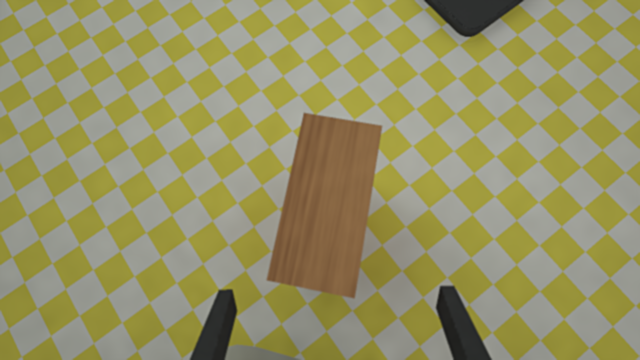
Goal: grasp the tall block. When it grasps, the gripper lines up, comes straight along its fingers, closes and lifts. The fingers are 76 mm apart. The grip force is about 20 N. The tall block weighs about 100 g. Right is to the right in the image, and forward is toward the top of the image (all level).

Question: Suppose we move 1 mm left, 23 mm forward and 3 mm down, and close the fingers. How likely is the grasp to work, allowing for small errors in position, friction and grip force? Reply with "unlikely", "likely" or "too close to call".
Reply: likely

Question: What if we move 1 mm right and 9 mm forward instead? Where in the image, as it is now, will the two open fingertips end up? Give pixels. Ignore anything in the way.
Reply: (239, 274) and (438, 271)
